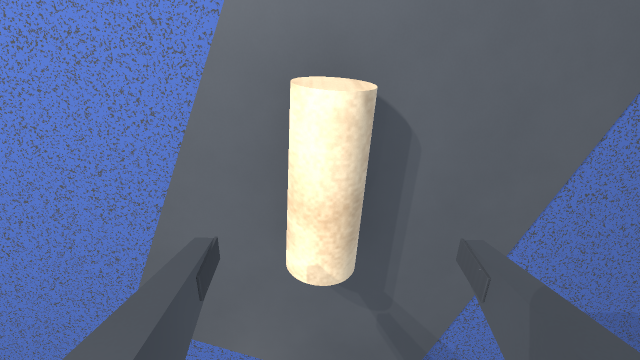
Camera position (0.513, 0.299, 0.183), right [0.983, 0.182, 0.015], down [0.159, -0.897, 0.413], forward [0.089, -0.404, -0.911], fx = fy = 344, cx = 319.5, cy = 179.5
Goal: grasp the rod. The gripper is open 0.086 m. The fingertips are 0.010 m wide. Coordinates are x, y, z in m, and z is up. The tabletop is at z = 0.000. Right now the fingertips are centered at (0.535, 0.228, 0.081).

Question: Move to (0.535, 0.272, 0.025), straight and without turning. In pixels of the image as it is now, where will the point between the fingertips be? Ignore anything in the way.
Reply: (349, 97)

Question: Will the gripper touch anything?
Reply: No

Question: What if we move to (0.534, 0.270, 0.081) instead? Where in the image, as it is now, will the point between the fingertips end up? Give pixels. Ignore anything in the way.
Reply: (363, 137)

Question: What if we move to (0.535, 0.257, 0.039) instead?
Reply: (346, 137)

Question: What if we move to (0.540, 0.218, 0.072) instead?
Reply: (345, 258)

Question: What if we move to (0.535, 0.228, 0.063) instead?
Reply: (336, 221)
